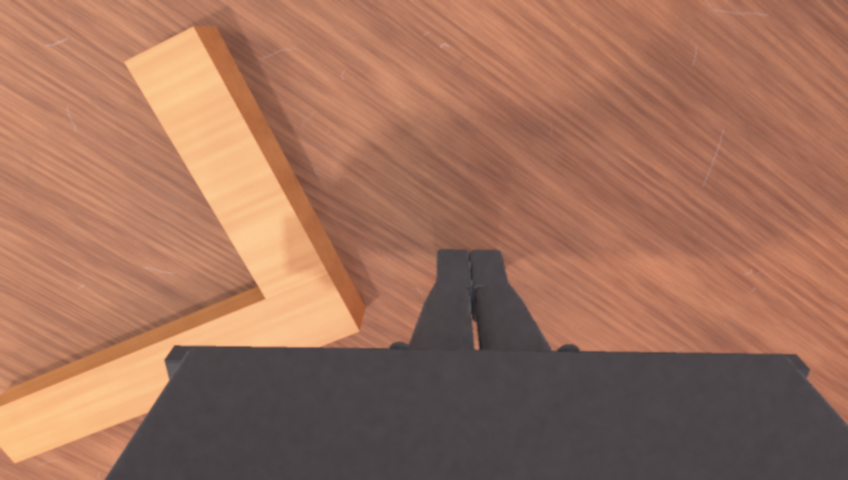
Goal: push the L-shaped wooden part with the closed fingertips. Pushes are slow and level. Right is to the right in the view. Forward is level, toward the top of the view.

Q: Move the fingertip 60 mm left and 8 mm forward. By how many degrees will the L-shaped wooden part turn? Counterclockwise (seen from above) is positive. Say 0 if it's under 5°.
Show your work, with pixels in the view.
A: The push goes from [468, 266] to [266, 238].
In the view, it goes mostly left.
The center of mass is at [193, 298].
The push's line passes above the center of mass.
Pushing left, above the center of mass, turns it counterclockwise.
Answer: 9
